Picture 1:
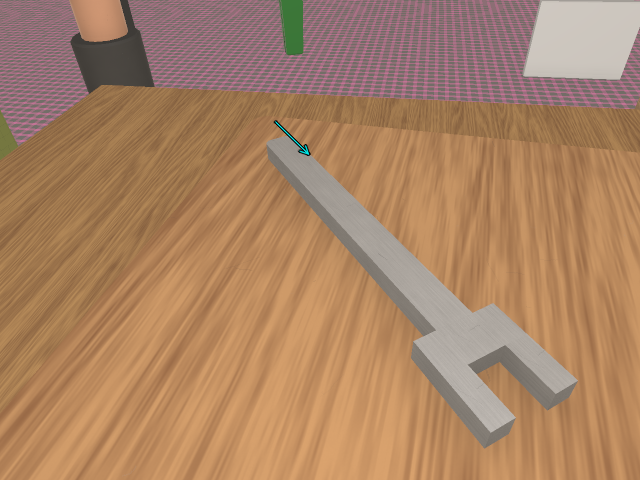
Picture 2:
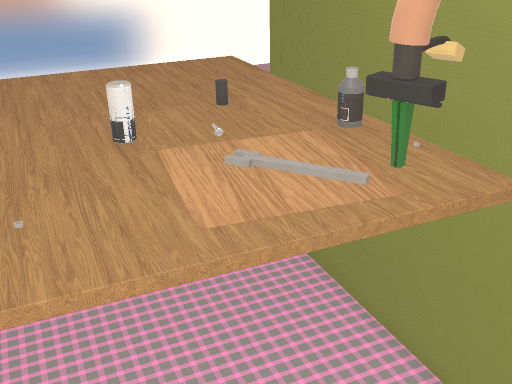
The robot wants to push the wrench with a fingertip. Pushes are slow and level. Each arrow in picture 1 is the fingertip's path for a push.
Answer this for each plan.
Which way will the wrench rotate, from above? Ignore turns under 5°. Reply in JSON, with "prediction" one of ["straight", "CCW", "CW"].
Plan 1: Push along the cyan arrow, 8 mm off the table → {"prediction": "straight"}
